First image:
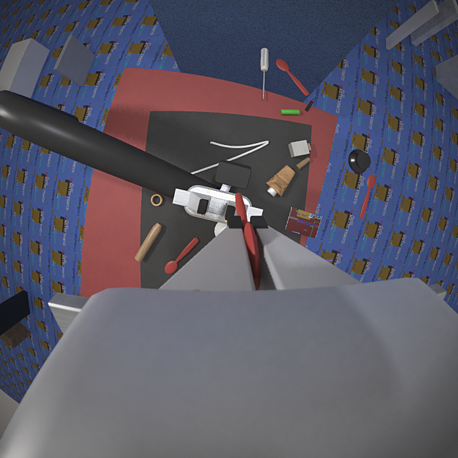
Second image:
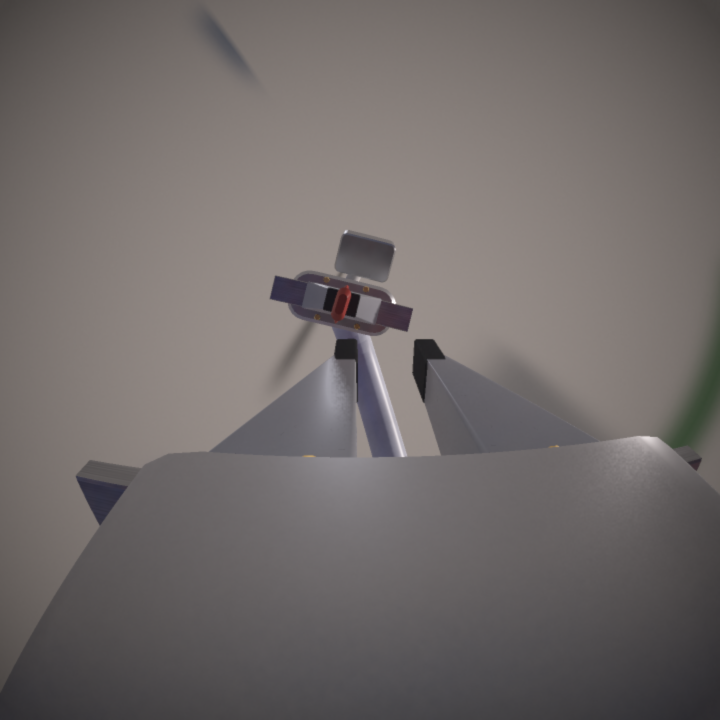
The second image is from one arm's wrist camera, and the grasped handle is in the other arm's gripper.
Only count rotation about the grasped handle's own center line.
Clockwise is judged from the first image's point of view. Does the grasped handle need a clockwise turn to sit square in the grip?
yes

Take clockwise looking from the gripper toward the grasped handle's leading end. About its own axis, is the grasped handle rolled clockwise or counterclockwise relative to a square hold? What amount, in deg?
4 degrees counterclockwise

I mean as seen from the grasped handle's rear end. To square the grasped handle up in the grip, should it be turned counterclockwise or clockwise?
clockwise
